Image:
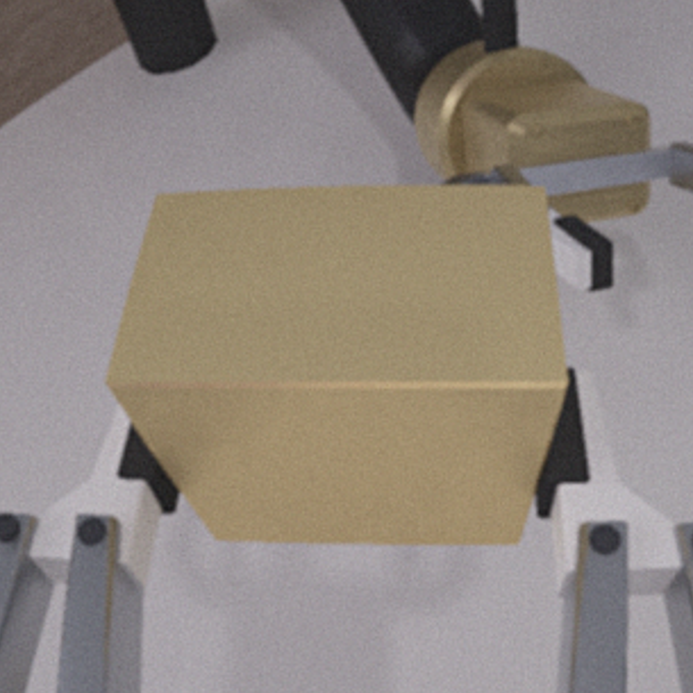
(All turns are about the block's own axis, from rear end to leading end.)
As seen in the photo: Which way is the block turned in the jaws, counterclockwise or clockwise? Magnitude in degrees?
0°
